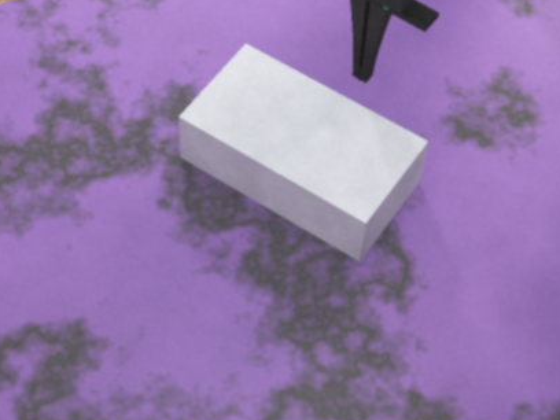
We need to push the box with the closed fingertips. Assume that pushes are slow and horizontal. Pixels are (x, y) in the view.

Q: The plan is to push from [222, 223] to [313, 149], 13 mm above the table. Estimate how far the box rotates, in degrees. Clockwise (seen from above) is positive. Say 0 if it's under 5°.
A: 0
